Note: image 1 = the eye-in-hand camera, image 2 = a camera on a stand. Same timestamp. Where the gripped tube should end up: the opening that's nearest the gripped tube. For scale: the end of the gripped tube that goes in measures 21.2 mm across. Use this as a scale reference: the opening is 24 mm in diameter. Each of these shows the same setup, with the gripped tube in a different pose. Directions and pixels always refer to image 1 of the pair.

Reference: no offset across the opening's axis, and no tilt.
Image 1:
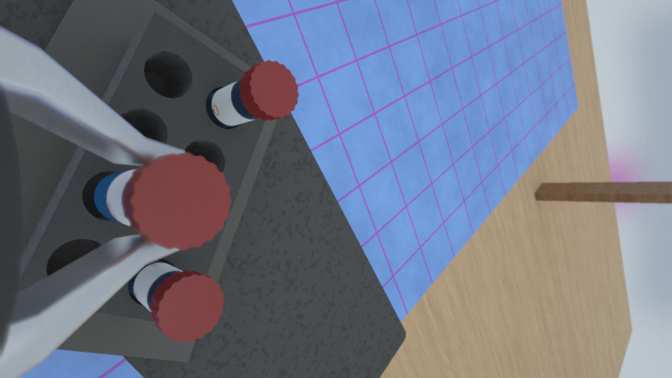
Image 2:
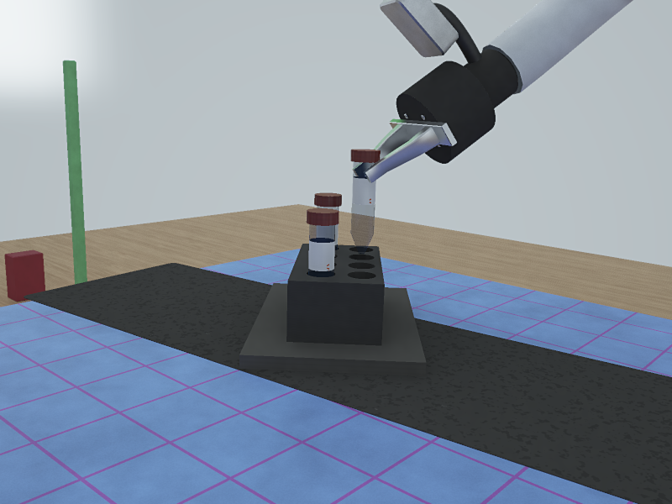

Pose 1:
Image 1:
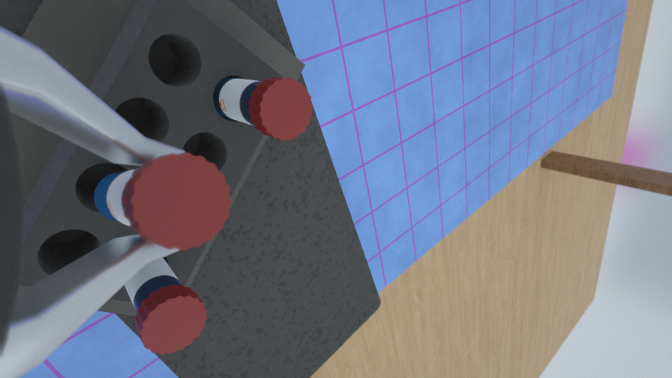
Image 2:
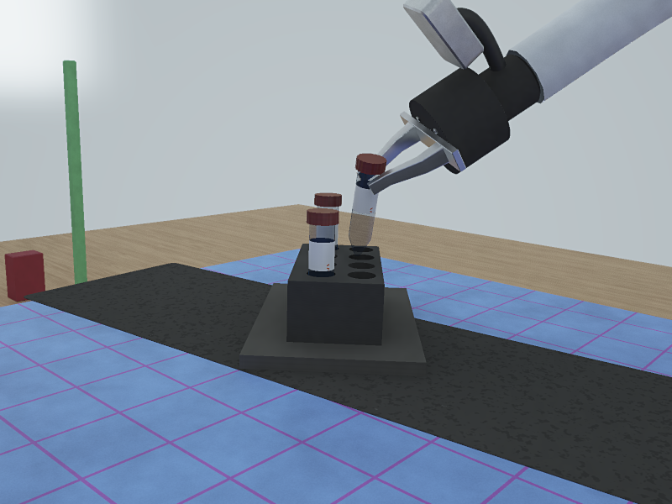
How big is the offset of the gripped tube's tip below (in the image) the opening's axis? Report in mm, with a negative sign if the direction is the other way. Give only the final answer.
4.0

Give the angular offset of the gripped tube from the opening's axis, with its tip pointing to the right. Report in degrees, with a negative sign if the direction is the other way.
-4

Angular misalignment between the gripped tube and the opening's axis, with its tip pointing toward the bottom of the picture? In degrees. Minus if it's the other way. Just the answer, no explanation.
15

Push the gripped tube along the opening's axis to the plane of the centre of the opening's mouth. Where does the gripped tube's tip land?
(113, 195)

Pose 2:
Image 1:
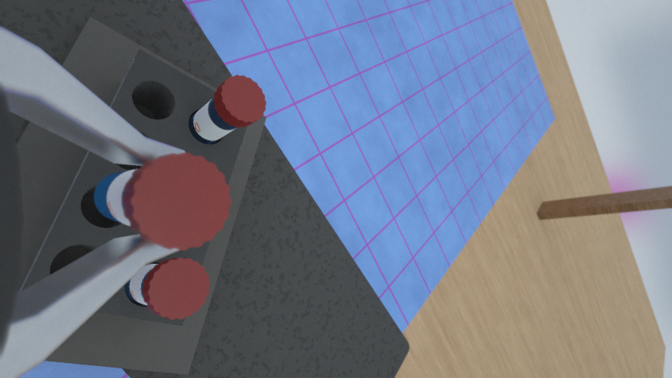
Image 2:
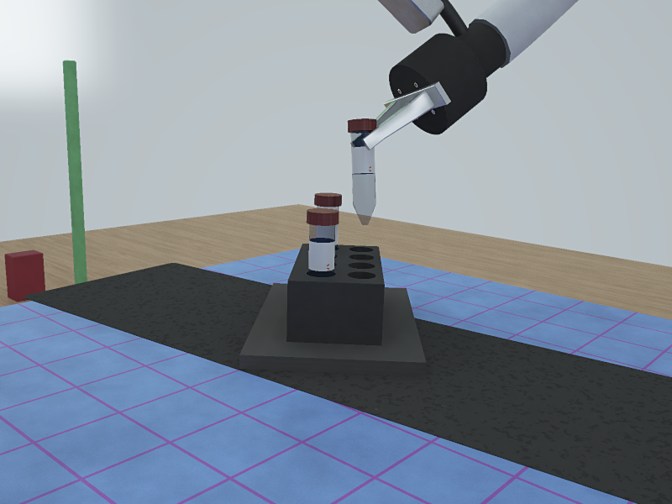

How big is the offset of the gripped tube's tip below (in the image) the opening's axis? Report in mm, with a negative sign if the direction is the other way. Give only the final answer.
-0.3

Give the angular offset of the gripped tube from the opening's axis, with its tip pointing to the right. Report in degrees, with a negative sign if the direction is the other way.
-2

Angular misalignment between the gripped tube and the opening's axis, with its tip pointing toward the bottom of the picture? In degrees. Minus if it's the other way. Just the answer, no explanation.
-9

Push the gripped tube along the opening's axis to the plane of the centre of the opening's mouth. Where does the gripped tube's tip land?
(103, 204)

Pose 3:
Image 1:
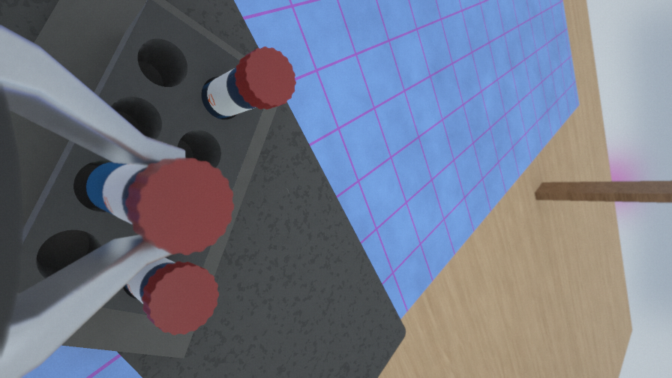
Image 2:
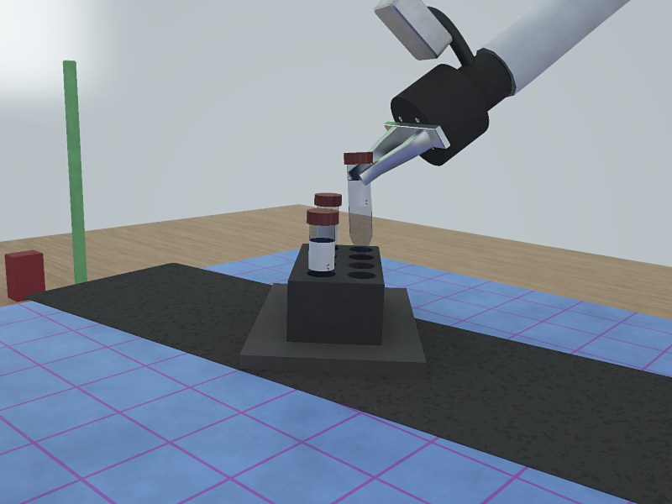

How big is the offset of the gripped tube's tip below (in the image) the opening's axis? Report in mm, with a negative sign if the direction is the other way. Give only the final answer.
-1.0

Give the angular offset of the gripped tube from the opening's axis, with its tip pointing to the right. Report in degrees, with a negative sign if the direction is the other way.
-3

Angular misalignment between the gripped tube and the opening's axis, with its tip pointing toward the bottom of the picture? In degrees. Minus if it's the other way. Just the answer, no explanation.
-4

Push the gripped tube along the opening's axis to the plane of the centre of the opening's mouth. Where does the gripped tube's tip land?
(104, 184)
